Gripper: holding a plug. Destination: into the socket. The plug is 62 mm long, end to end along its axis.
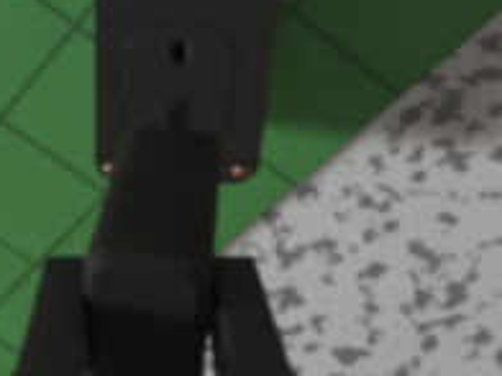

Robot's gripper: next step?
Swing the plug's back end 9.7° right, pivoting on its tip. Move the plug 1.1 mm right and 5.1 mm to the near side. Then slide it straight in.
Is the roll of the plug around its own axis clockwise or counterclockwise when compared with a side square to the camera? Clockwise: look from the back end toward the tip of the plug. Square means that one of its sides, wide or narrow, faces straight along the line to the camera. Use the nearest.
counterclockwise
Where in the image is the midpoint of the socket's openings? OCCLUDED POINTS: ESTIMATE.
(177,87)
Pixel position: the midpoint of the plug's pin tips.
(180,146)
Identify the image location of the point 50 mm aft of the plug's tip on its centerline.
(152,292)
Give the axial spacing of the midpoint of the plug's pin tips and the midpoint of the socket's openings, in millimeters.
21.7 mm
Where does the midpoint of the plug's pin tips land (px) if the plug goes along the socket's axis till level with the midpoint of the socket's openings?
(175,102)
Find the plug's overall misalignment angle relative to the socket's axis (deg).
9.7°
